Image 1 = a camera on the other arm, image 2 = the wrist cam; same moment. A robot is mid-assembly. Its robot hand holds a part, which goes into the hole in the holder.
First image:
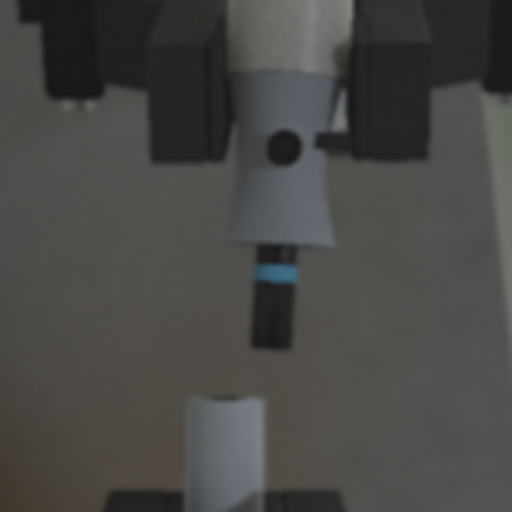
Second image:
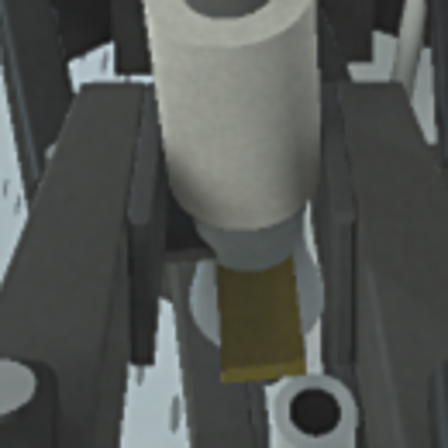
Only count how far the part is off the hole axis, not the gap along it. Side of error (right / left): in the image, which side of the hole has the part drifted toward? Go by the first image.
Right

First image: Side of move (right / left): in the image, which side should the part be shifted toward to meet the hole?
Left

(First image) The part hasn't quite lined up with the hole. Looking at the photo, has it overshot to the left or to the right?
It has overshot to the right.

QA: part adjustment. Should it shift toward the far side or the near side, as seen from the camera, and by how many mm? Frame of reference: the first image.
Far side, 2 mm

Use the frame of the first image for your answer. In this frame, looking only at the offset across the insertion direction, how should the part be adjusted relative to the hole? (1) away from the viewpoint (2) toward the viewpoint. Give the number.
1

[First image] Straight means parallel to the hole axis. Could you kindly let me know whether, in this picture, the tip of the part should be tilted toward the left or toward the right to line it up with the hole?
The tip should be tilted toward the right.
